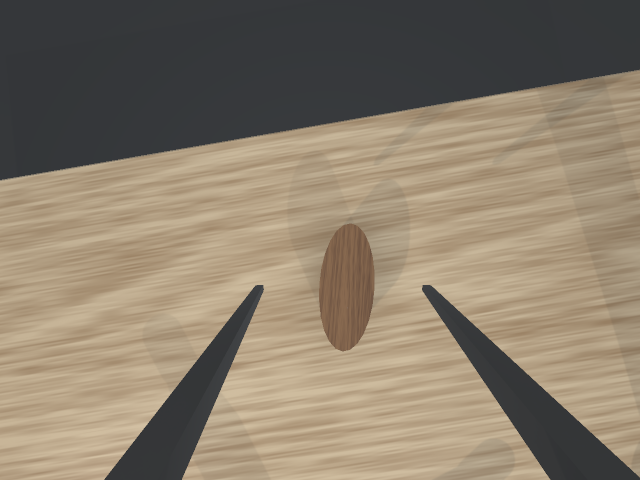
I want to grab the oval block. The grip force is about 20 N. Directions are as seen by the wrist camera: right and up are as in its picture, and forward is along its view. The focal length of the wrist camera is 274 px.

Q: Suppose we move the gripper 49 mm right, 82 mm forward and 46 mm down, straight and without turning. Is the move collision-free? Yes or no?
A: No

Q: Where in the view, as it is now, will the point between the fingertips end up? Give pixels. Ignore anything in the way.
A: (389, 322)

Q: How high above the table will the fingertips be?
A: -1 mm
